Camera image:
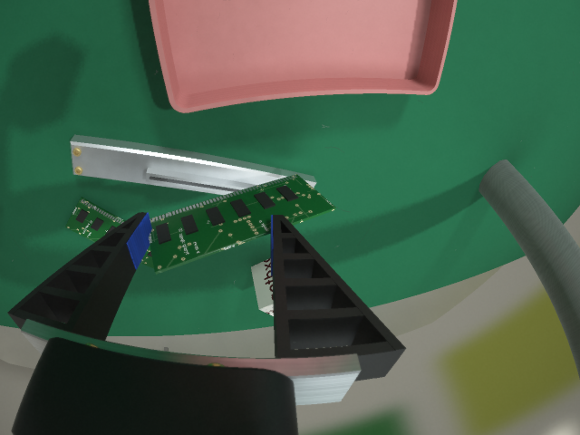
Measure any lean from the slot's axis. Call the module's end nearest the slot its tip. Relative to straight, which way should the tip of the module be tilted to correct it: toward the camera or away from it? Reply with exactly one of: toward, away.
toward
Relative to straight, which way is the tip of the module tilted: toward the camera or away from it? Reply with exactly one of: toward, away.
away
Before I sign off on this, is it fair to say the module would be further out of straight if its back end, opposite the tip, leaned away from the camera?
No
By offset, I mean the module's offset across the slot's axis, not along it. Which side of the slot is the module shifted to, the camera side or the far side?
The camera side, 6.2 mm.
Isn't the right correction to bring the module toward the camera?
No
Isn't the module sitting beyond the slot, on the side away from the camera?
No
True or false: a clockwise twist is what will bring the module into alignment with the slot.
True
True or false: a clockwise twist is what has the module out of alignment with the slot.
False
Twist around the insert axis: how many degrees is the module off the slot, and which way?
21°, counterclockwise
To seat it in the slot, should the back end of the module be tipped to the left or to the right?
left
